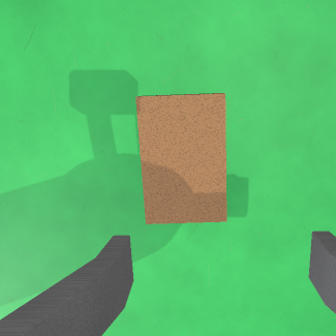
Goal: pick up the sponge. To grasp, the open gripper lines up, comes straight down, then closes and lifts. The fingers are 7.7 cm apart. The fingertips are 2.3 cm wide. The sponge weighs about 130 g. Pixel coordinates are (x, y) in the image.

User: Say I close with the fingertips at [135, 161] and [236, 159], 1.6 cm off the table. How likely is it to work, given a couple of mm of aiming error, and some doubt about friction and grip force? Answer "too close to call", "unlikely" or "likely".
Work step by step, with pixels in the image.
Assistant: Way in: clear.
The fingers overlap it by 1.1 cm from their tips.
Width at the pads: 6.1 cm
Once gripped, the pads press on it head-on.
Weight: about 130 g
Center of mass: [184, 158], 0.1 cm horizontally from the middle of where it's gripped
The pads can hold that.
Answer: likely
